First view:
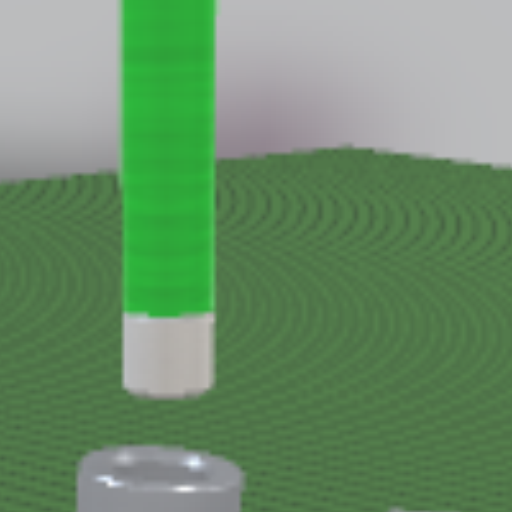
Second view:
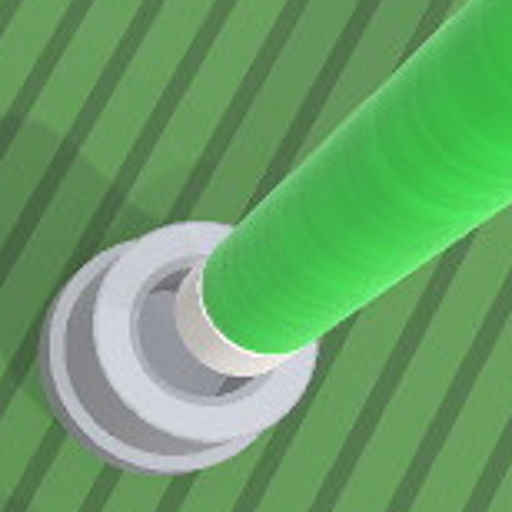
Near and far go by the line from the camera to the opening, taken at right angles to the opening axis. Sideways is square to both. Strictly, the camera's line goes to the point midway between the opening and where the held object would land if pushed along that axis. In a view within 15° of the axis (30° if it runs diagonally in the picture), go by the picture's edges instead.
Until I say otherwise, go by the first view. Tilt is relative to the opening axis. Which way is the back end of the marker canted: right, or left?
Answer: It's canted left.
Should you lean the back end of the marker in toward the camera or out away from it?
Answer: toward
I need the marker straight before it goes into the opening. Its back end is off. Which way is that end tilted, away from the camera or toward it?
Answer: Away from the camera.
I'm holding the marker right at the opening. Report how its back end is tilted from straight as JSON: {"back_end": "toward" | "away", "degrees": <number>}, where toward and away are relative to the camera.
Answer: {"back_end": "away", "degrees": 1.8}
